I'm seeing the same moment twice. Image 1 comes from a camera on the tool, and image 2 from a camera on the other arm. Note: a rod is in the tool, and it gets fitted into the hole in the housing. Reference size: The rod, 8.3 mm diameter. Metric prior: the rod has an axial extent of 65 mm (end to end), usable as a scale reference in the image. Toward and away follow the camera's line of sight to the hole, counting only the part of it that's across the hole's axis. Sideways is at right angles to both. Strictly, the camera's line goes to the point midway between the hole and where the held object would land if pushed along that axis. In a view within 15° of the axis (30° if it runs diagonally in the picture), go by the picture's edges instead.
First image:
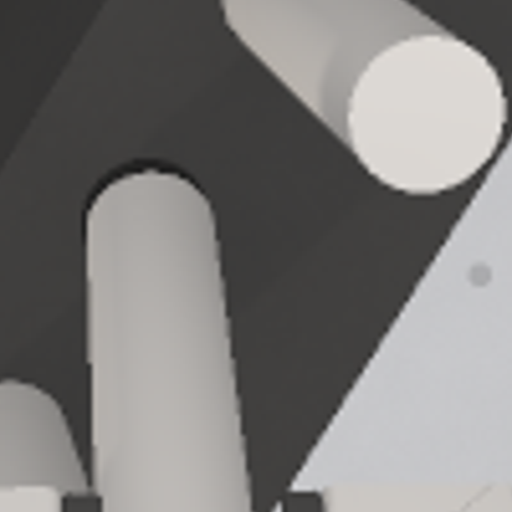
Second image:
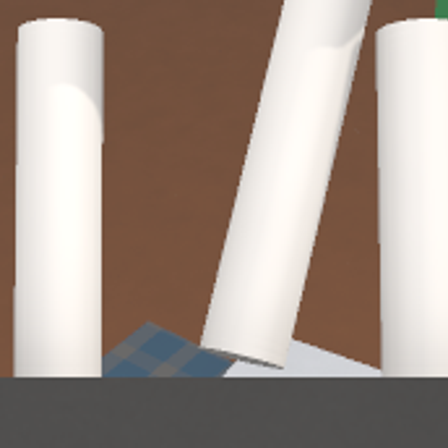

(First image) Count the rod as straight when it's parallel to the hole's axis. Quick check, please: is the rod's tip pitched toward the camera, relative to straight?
Yes
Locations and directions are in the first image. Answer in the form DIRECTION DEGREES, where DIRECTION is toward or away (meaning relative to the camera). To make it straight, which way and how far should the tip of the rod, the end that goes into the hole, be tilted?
away 7
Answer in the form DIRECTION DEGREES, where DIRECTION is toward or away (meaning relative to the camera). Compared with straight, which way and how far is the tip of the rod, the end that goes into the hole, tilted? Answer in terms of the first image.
toward 7
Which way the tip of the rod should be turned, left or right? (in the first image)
It should be turned to the left.
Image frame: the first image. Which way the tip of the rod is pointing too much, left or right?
It points too much to the right.
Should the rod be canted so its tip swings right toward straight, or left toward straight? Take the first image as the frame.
Left
